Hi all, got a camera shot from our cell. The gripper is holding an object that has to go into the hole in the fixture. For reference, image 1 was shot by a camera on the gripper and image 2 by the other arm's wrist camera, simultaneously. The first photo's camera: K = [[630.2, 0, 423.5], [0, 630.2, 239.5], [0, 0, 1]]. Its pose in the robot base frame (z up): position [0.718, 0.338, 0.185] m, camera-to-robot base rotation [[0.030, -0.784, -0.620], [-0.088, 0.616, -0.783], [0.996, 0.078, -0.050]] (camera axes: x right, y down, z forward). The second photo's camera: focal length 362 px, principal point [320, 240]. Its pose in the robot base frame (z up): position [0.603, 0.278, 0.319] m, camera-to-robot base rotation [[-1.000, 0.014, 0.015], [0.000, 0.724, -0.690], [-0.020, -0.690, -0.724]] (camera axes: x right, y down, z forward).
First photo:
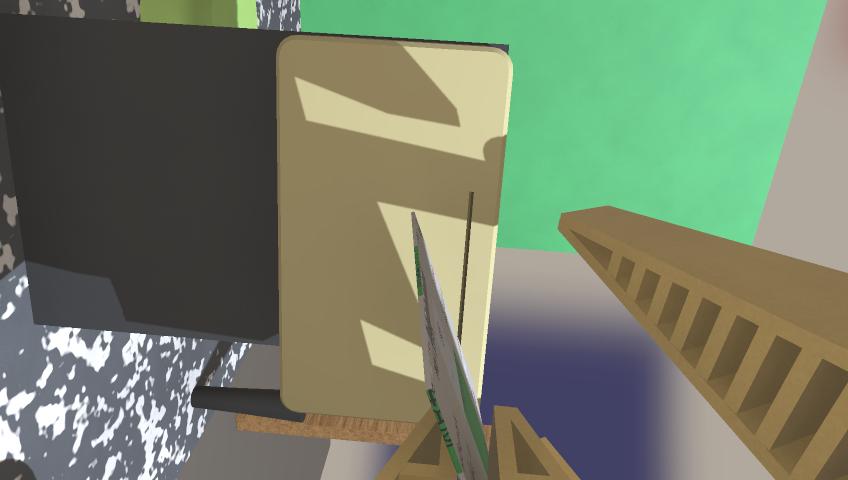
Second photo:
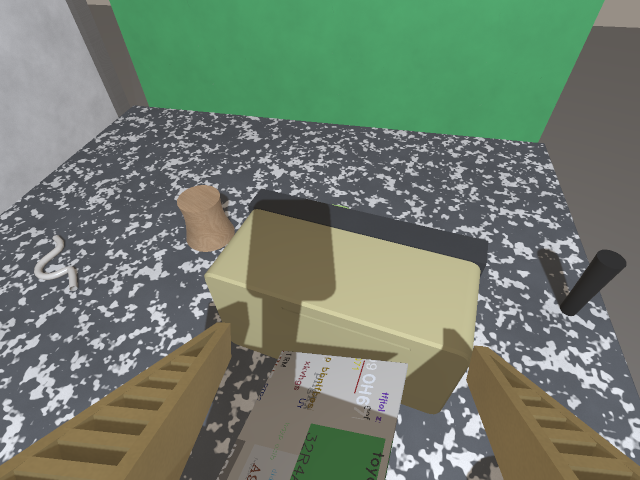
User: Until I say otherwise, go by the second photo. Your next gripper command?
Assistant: Swing the object's tail end 7 degrees farther from the camera, pivoting on its tip. Twist it 21 degrees clockwise, as seen from its tail end. Move the object 2.6 mm left and 5.0 mm closer to the camera. Then push it straight in.
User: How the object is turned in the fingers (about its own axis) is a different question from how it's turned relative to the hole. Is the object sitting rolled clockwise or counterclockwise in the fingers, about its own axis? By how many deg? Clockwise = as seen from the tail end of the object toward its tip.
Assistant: Counterclockwise, 21 degrees
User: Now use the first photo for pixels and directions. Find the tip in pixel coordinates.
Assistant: [443, 301]
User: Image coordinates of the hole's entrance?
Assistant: [463, 283]
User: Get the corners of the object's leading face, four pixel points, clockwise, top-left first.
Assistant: [412, 217], [415, 216], [471, 378], [468, 379]
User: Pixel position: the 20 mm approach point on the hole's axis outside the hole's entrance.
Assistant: [462, 312]
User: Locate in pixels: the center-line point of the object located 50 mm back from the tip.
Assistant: [461, 403]
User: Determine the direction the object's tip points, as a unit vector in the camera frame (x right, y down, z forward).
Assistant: [-0.04, -0.32, 0.95]
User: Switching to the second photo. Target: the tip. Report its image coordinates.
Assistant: [339, 356]
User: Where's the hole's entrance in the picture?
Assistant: [343, 328]
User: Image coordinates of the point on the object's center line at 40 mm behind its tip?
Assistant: [301, 462]
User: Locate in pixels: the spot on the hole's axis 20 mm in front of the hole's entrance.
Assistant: [326, 373]
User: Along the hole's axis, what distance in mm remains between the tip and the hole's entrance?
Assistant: 9.6 mm
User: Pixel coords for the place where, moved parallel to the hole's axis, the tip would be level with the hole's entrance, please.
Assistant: [347, 336]
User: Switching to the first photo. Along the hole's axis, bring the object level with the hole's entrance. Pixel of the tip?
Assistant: [445, 288]
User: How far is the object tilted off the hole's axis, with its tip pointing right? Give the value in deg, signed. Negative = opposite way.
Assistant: -7
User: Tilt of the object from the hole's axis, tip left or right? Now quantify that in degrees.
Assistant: Left, 7 degrees
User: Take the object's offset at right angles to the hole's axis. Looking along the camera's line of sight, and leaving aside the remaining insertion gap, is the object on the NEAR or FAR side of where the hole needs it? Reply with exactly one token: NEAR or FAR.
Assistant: FAR
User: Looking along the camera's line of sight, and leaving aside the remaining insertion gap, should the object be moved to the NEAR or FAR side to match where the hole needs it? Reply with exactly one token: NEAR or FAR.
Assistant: NEAR
